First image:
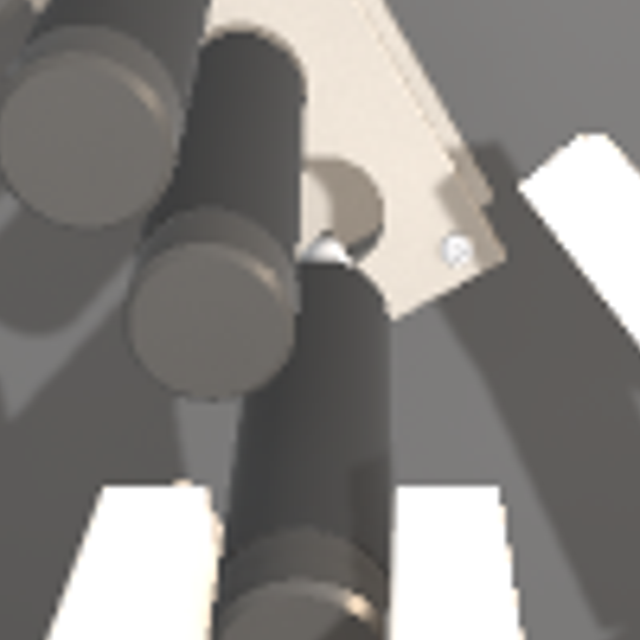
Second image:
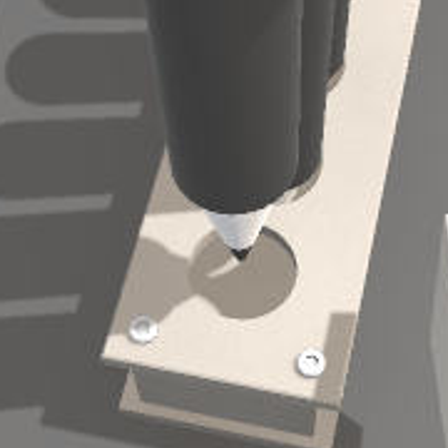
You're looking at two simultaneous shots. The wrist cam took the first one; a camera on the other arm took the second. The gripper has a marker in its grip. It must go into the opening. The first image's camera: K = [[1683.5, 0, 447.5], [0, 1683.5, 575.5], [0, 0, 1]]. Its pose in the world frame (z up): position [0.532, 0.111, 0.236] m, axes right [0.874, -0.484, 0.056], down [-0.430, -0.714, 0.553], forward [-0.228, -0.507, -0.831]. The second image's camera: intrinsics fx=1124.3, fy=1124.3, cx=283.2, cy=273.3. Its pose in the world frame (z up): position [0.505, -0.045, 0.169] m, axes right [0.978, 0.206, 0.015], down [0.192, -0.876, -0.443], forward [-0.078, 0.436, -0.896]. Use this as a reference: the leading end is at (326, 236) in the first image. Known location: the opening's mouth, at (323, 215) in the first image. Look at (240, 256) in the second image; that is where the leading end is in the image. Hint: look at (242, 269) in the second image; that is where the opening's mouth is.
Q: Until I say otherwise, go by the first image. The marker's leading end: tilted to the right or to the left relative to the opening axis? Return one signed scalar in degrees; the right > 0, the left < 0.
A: +1
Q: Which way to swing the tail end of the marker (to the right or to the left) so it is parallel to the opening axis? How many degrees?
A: Right, 1 degree
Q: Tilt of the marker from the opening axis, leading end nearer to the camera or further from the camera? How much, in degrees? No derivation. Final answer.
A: 0 degrees
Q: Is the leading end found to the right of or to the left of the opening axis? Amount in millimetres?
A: Right, 0.4 mm
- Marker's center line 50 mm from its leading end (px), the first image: (316, 401)
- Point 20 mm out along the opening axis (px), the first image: (322, 271)
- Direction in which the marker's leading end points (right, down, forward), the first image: [-0.04, -0.55, 0.83]
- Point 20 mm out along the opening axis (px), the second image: (240, 209)
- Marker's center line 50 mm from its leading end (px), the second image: (227, 58)
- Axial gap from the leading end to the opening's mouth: 6.3 mm
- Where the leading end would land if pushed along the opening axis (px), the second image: (241, 273)
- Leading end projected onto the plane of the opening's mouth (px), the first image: (326, 219)
